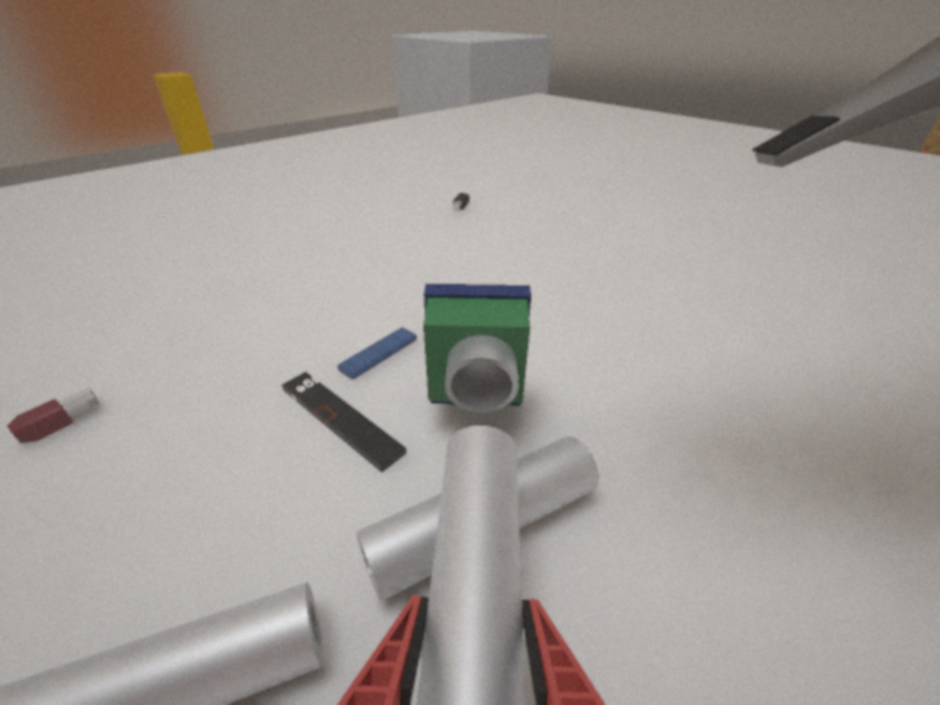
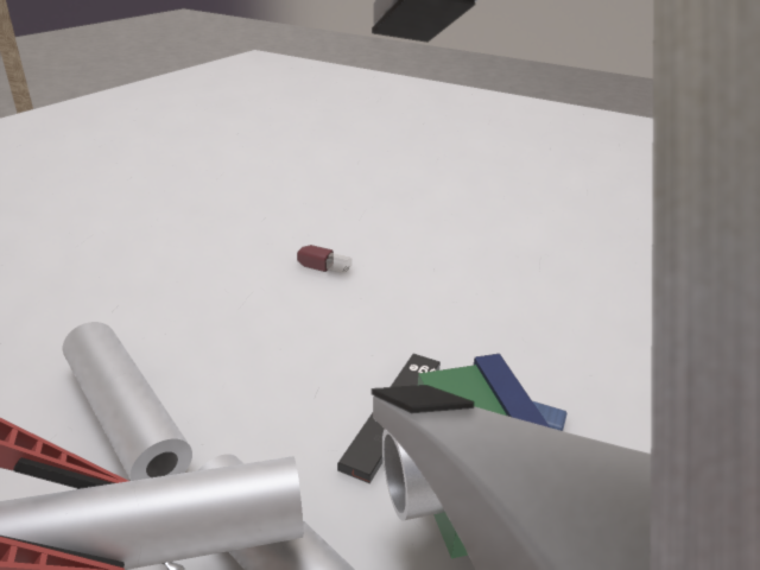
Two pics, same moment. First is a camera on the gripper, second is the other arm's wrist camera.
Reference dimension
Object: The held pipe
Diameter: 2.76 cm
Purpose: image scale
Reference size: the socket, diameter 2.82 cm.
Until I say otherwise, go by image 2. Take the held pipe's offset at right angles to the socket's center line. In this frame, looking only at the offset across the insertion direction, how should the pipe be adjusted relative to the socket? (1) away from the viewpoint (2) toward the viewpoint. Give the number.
2
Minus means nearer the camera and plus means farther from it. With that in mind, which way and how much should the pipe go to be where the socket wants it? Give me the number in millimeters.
-1.6 mm
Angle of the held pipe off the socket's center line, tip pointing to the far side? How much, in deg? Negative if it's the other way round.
-0.9
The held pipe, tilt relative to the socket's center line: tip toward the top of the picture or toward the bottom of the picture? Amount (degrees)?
down, 1.1°
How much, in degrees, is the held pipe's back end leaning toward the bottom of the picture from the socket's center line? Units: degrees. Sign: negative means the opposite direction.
-1.1
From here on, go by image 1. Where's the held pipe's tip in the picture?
(481, 450)
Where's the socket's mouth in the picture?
(481, 386)
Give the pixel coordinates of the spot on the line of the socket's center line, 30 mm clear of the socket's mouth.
(481, 436)
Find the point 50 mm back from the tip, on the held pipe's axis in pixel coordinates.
(476, 573)
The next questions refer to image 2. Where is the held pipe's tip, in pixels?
(298, 496)
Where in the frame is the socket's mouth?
(394, 473)
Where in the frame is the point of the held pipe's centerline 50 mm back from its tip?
(149, 521)
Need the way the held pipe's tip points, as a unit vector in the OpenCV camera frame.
[0.97, -0.09, 0.22]
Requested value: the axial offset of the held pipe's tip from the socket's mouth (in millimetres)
35.3 mm
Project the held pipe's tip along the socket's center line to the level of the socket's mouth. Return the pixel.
(394, 478)
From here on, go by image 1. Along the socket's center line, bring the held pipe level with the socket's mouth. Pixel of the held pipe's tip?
(481, 390)
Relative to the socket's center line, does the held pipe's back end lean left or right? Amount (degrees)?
left, 1.4°
